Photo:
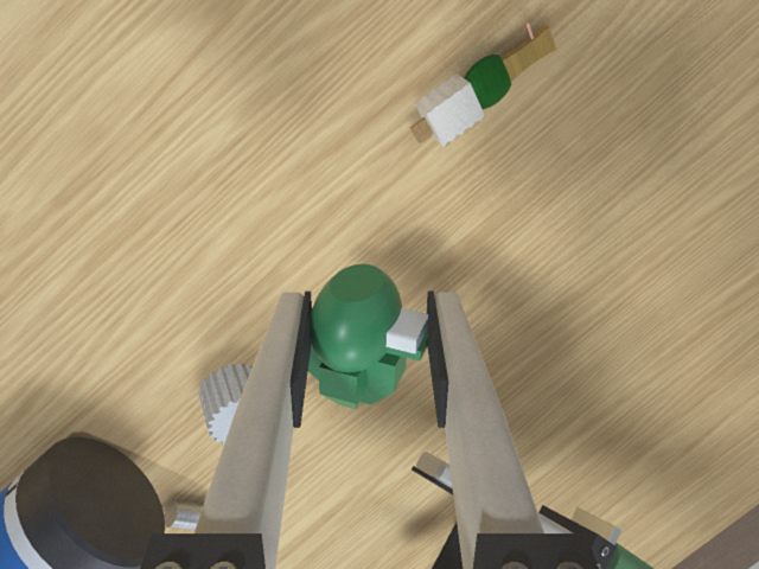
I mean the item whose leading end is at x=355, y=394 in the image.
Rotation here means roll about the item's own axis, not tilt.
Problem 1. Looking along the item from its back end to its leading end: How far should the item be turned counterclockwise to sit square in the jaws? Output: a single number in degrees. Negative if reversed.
21

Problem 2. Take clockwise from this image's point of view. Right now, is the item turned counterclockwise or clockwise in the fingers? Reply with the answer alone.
Clockwise

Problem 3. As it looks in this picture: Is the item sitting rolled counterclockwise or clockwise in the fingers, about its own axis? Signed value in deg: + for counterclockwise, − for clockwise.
-21

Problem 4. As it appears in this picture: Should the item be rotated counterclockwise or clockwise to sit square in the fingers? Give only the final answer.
Counterclockwise
